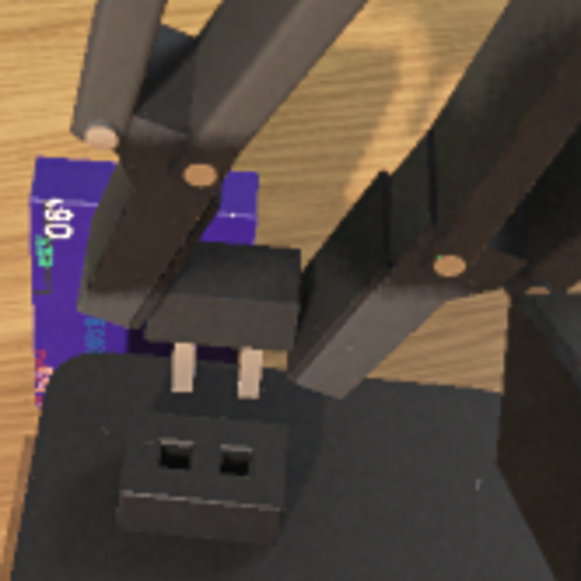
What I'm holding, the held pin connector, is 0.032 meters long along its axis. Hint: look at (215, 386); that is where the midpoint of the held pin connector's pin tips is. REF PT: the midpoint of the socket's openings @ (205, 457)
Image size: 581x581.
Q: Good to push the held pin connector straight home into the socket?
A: Yes. It's lined up and straight, so slide it straight in.

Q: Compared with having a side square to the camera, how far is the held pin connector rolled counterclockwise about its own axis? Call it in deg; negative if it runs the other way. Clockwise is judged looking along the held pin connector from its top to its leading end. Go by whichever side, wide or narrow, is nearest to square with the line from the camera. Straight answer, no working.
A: 0

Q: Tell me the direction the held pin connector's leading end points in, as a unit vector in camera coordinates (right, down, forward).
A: [-0.02, 0.66, 0.75]

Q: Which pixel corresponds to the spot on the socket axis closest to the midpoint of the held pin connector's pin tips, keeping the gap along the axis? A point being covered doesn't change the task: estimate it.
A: (213, 386)

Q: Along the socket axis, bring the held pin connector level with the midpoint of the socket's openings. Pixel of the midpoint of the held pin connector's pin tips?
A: (206, 458)

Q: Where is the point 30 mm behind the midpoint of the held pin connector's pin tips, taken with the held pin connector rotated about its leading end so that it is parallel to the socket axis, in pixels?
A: (228, 278)
